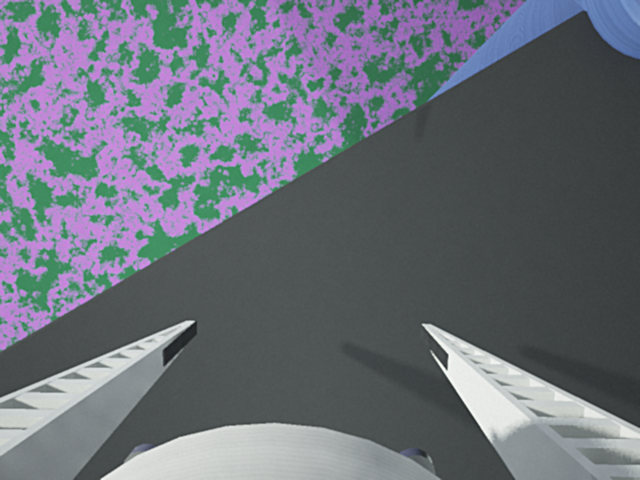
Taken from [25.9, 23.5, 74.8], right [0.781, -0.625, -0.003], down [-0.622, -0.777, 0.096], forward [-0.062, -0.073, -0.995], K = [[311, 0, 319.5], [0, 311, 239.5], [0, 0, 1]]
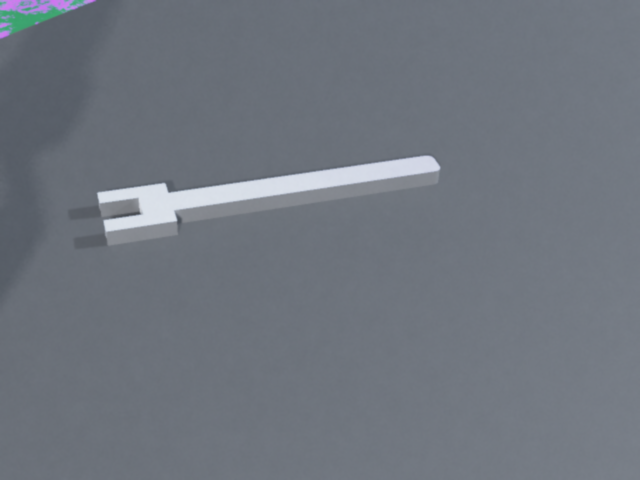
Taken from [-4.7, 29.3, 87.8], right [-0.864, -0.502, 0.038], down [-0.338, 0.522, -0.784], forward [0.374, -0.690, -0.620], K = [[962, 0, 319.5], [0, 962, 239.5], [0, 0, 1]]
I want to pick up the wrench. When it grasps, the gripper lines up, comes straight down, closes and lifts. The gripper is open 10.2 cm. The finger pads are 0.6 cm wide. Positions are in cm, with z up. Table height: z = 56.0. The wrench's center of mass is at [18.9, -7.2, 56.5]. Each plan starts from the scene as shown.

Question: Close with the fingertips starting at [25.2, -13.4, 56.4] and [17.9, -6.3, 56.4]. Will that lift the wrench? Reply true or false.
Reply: true

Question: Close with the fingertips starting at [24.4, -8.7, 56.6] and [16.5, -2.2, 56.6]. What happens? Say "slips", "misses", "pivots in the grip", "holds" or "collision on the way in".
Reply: holds

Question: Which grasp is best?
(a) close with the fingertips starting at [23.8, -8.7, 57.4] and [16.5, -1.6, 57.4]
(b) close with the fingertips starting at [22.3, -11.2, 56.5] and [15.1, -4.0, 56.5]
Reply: (b)

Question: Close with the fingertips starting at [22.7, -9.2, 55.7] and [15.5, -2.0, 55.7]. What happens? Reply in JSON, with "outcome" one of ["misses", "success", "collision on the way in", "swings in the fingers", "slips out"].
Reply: {"outcome": "collision on the way in"}

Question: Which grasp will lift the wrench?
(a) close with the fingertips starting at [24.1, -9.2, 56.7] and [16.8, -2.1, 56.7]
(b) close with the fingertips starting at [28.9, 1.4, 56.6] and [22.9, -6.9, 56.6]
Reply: (a)

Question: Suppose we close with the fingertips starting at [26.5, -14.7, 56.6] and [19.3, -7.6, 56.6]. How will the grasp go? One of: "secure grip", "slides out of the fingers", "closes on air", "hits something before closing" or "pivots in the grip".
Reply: hits something before closing
